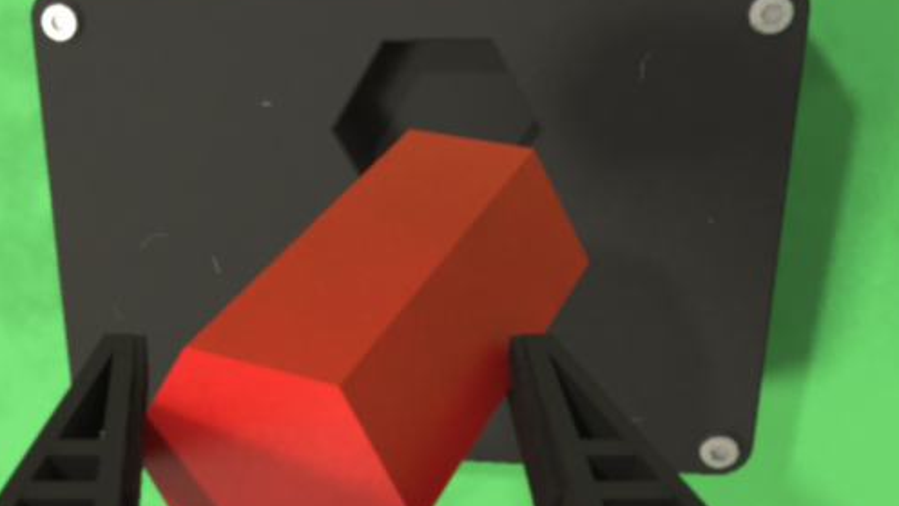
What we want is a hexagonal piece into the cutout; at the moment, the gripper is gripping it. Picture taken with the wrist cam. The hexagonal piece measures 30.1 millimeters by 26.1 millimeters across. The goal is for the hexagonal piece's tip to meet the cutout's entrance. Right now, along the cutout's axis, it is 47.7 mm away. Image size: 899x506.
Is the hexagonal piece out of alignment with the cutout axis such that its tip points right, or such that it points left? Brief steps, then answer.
Tip at (465, 238)
50 mm back along its center line: (277, 469)
If it were straight, that would be at (446, 436)
The difference has a component of 163.7 px left
At about 11.15 px/mm, that's 163.7 / 11.15 = 14.7 mm
Its back end leans asin(14.7 / 50) = 17° that way, so its tip points right
Answer: right
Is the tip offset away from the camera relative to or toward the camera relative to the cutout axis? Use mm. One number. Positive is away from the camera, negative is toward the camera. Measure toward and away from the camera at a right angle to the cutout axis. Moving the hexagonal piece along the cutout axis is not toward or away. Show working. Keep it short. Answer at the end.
Tip at (465, 238), cutout at (435, 130)
Gap along the axis ≈ 47.7 mm
Pushed straight in, it lands at (476, 131)
Its miss has a component of 4.2 px toward the camera
Scale that way ≈ 6.32 px/mm
Offset = 4.2 / 6.32 = 0.7 mm
Answer: -0.7
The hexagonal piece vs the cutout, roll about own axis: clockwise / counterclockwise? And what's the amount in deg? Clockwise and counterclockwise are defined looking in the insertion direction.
2° clockwise
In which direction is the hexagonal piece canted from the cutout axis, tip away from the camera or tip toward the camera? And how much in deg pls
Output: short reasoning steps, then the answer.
Tip at (465, 238)
50 mm back along its center line: (277, 469)
If it were straight, that would be at (446, 436)
The difference has a component of 76.7 px away from the camera
At about 9.63 px/mm, that's 76.7 / 9.63 = 8.0 mm
Its back end leans asin(8.0 / 50) = 9° that way, so its tip points toward the camera
Answer: 9° toward
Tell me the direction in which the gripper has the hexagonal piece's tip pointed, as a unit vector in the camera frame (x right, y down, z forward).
[0.49, -0.48, 0.73]
